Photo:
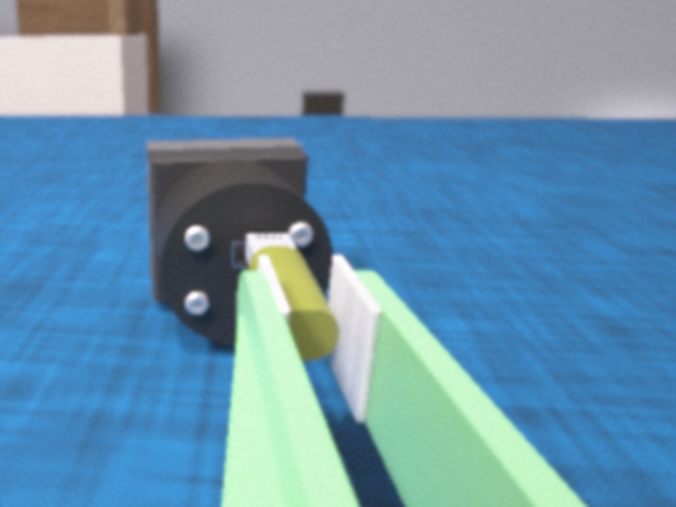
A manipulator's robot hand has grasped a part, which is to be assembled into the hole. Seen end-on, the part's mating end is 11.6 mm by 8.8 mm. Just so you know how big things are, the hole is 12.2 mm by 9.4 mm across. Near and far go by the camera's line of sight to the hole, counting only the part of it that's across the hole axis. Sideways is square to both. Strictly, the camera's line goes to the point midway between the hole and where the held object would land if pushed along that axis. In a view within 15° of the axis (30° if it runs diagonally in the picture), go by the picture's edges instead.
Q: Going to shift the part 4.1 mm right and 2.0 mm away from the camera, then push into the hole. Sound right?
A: Not yet. That move goes the wrong way. Swing the part's rear end 4° right and 2° away from the camera, pivoting on its tip. Move the part 4.1 mm left and 2.0 mm away from the camera. Then slide it straight in.

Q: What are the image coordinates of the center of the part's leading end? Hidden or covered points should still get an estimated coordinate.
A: (266, 245)

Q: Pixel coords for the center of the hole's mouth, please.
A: (254, 253)

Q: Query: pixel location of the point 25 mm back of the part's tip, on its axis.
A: (282, 280)

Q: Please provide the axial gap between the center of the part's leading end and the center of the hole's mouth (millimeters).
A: 3.9

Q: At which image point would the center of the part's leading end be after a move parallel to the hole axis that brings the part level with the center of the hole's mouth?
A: (263, 240)
